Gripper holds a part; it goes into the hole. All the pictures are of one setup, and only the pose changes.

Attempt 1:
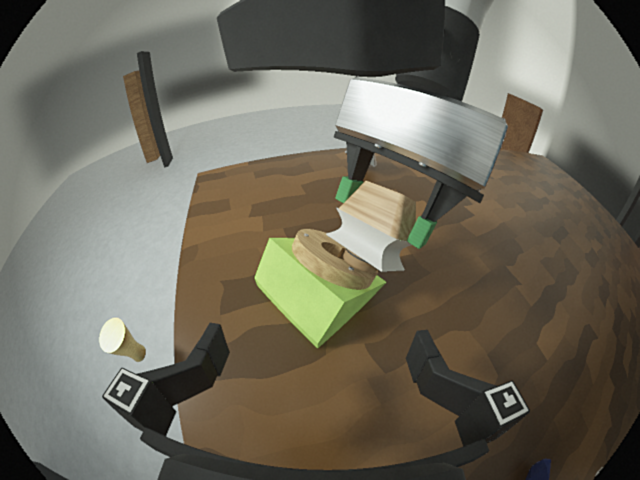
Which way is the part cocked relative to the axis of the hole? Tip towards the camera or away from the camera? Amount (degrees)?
2° towards
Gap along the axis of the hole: 3.0 mm

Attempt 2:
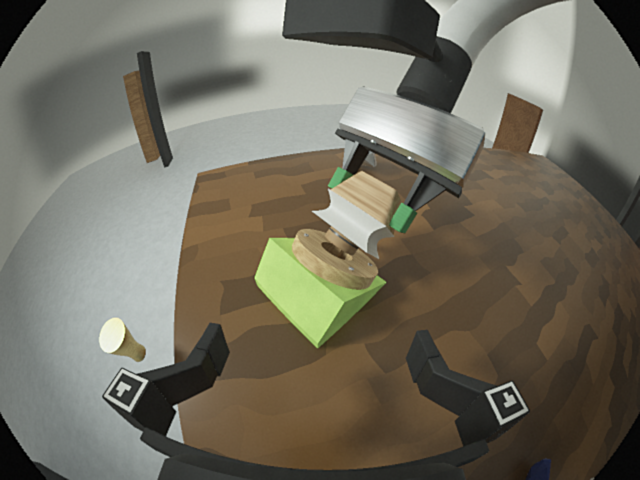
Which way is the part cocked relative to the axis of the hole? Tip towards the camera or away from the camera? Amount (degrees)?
11° towards
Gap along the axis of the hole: 5.3 mm

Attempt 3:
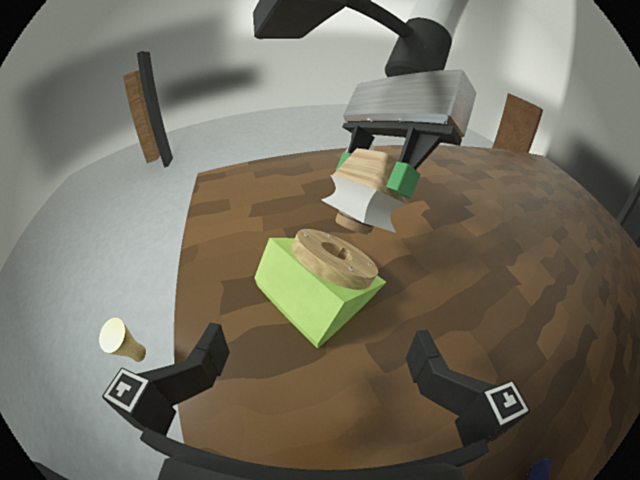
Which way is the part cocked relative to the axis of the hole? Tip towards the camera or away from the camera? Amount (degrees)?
2° towards
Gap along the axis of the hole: 24.0 mm

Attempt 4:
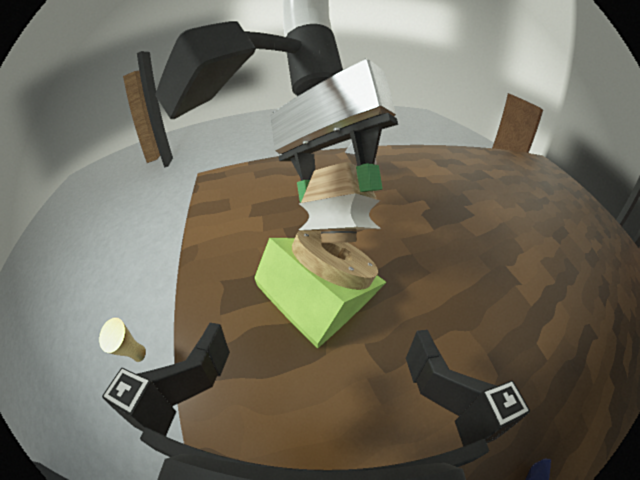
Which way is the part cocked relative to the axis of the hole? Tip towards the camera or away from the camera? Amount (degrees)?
15° towards
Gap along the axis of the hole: 8.4 mm

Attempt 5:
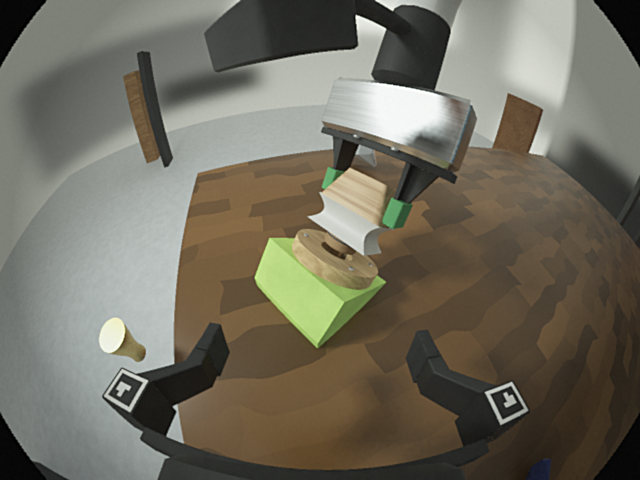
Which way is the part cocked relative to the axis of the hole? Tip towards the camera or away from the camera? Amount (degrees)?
0°
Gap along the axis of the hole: 4.7 mm

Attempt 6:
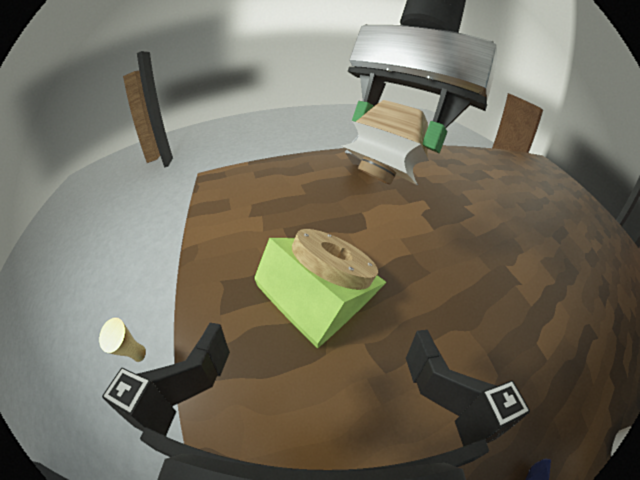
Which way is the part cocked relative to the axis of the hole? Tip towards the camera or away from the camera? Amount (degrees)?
0°
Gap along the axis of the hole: 67.4 mm

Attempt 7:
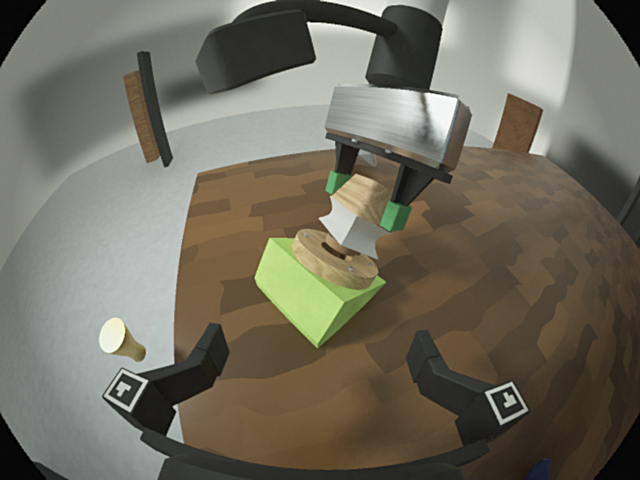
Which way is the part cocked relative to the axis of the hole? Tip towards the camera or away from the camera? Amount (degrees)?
3° towards
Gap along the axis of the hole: 3.0 mm

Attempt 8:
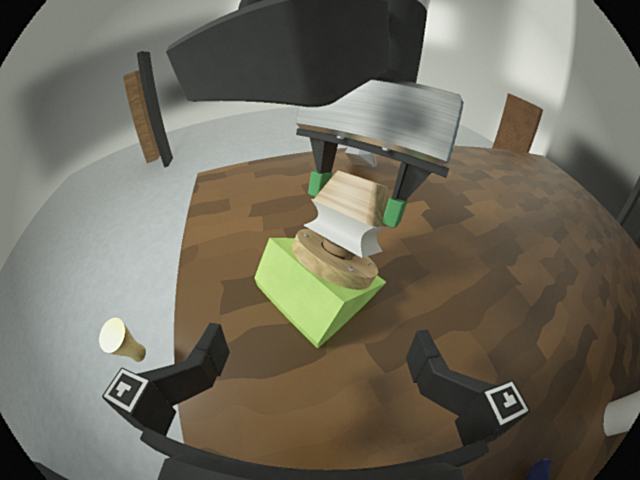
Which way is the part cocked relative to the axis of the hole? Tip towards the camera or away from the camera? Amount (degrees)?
3° away
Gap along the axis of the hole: 2.3 mm
